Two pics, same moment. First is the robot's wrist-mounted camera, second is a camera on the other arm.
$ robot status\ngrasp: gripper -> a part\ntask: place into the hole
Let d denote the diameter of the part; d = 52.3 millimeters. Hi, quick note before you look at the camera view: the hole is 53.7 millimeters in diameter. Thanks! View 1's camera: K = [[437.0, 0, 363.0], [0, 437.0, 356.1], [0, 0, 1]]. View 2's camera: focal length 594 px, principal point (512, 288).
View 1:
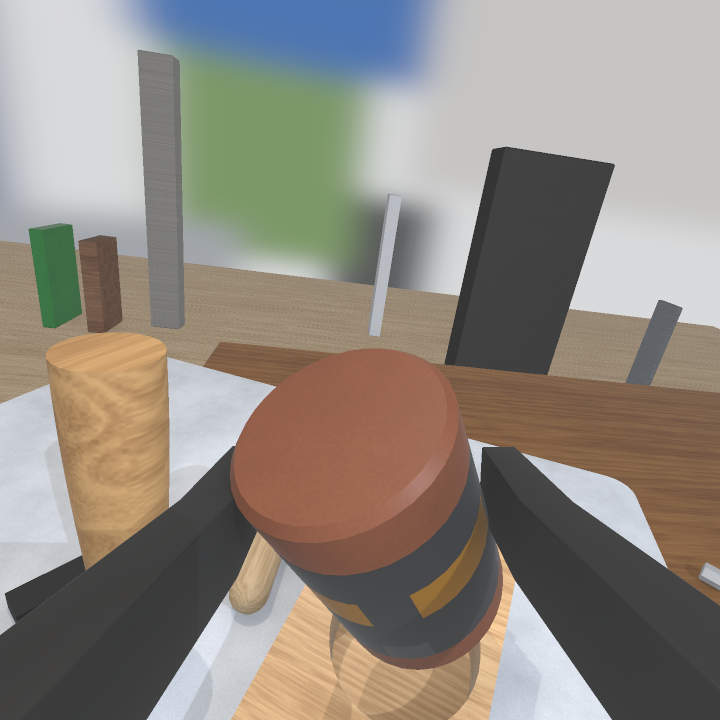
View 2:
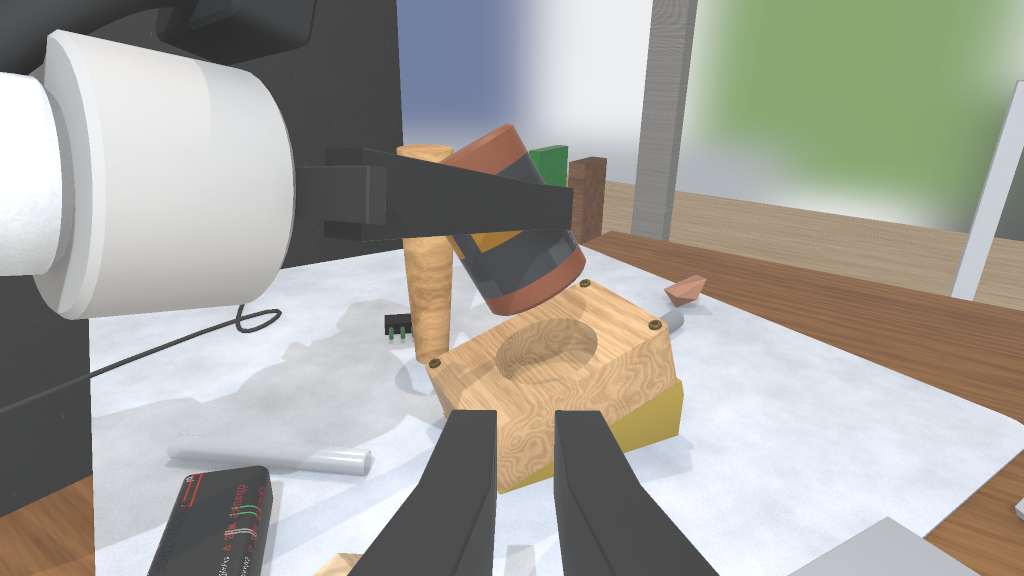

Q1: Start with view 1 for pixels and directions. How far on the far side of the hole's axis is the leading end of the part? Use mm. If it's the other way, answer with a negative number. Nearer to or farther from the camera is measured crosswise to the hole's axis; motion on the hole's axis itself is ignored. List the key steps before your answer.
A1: View 1: leading end at (418, 574), hole at (404, 634)
View 2: leading end at (539, 287), hole at (545, 349)
Let g be the gap along the axis, d the offset away from view 1's camera, and s the offset to the right in view 1
s ≈ 1.4 mm
In view 1 it looks 17.0 mm out along the axis: 0.33 g + 0.94 d - 0.01 s = 17.0
In view 2 it looks 29.3 mm out along the axis: 0.81 g + 0.3 d - 0.49 s = 29.3
Solving: g = 34.8 mm, d = 5.9 mm
Final answer: 5.9
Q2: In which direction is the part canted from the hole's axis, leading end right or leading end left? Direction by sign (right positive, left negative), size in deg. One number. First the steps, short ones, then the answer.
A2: Leading end at (418, 574)
50 mm back along its center line: (370, 485)
If it were straight, that would be at (434, 479)
The difference has a component of 62.0 px left
At about 4.06 px/mm, that's 62.0 / 4.06 = 15.3 mm
Its rear end leans asin(15.3 / 50) = 18° that way, so its leading end points right
Final answer: 18
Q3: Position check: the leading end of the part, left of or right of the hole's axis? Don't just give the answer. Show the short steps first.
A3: Leading end at (418, 574), hole at (404, 634)
Gap along the axis ≈ 34.6 mm
Pushed straight in, it lands at (410, 618)
Its miss has a component of 4.0 px right
Scale that way ≈ 2.83 px/mm
Offset = 4.0 / 2.83 = 1.4 mm
Final answer: Right
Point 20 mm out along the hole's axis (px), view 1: (407, 611)
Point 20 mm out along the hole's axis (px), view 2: (536, 317)
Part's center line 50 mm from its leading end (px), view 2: (487, 197)
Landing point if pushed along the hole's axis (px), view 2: (555, 343)
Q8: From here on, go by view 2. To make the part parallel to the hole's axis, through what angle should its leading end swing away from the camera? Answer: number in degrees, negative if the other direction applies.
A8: 13
